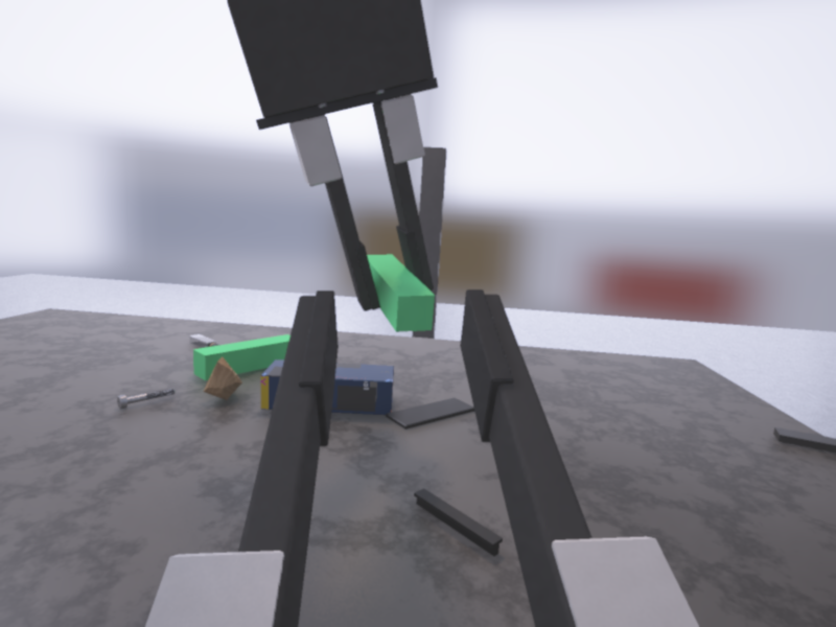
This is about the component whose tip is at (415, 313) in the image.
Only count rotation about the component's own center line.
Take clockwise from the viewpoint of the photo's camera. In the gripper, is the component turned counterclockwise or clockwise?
Clockwise

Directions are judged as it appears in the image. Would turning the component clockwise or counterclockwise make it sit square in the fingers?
Counterclockwise

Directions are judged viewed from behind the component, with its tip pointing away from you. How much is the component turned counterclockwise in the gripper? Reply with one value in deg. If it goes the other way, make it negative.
16.3

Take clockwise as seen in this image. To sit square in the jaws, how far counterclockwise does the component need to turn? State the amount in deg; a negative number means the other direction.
16.3
